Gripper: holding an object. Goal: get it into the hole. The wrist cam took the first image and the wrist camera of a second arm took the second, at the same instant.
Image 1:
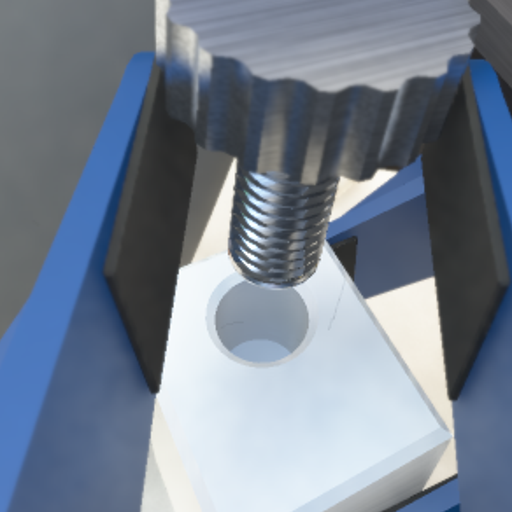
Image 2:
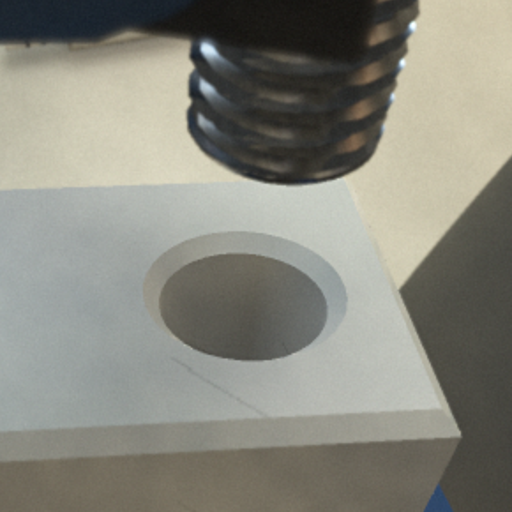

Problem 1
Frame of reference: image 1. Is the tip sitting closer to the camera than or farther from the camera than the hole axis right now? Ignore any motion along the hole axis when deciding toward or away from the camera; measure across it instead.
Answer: farther

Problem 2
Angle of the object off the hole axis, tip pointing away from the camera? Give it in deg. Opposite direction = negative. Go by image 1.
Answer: -3

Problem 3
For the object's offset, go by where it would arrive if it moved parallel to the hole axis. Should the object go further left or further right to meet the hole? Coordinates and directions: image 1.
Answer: left

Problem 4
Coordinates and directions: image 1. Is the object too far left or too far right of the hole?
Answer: right
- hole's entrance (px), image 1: x=262, y=313
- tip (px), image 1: x=273, y=252
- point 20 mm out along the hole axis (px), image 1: x=267, y=207
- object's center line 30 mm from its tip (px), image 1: x=315, y=16
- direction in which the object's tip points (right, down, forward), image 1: [-0.14, 0.73, 0.67]
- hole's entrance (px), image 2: x=244, y=290
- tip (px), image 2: x=282, y=130
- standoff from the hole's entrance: 10.8 mm
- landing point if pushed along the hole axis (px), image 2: x=258, y=303
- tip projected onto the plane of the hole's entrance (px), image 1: x=270, y=304

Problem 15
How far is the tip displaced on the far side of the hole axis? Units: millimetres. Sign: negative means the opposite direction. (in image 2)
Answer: -1.2

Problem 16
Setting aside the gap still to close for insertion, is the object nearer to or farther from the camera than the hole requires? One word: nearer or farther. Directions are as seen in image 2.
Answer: nearer

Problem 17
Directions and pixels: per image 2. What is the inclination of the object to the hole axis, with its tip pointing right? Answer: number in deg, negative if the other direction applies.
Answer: -2

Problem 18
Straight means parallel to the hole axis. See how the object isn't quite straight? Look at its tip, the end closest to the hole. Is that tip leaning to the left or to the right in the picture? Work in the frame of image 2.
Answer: Left
